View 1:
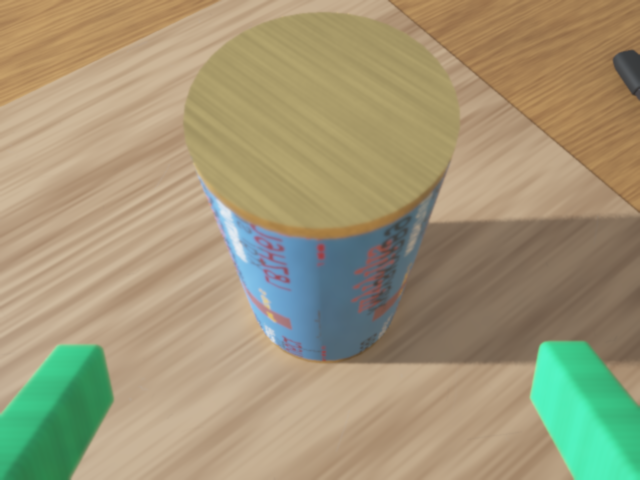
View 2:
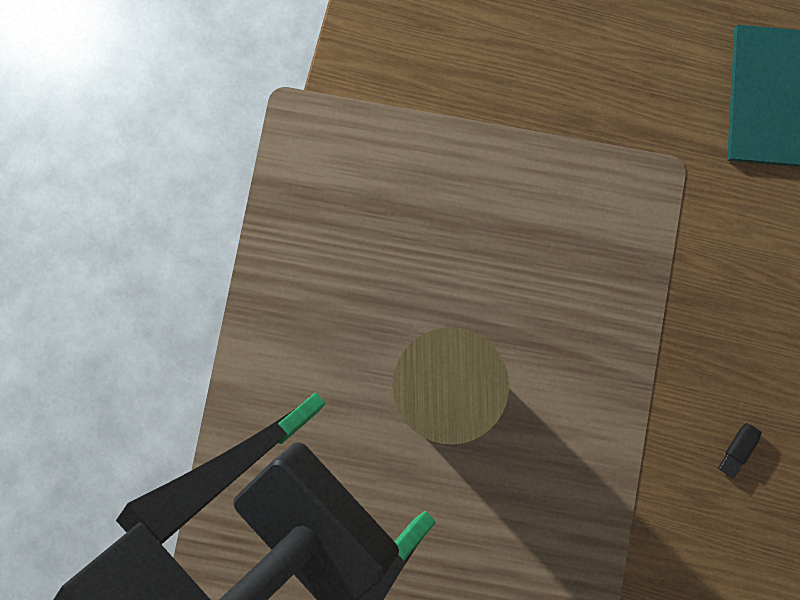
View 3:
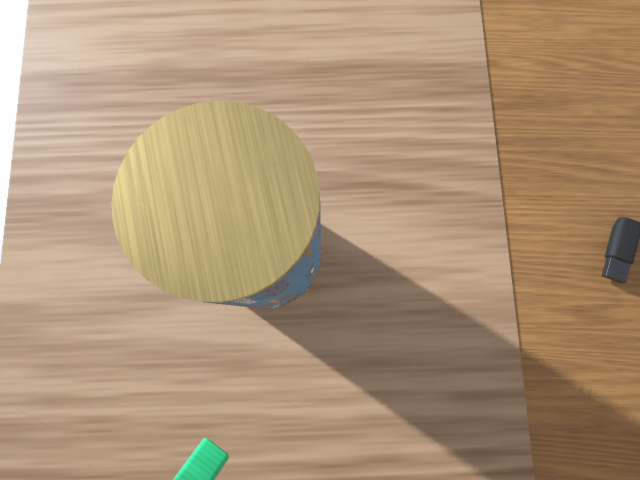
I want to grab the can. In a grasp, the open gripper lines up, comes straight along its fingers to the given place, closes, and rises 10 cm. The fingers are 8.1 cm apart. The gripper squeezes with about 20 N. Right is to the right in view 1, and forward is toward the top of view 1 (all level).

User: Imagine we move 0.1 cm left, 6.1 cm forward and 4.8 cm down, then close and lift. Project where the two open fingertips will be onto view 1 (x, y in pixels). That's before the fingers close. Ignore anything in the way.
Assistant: [195, 218] and [442, 216]

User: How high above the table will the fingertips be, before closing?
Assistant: 7.1 cm

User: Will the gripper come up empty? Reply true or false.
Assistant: false

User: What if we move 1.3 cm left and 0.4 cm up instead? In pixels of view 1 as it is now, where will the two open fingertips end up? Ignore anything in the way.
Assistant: [29, 368] and [469, 366]

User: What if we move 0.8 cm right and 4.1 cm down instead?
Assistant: [201, 406] and [510, 405]

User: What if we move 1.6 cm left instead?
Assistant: [28, 373] and [450, 371]

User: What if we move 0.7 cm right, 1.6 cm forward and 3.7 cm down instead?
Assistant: [198, 342] and [498, 340]

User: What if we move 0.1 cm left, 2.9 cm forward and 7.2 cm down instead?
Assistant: [203, 333] and [440, 331]

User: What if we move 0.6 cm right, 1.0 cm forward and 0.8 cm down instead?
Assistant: [163, 337] and [541, 334]

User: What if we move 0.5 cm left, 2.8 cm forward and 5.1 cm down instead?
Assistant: [173, 316] and [438, 314]
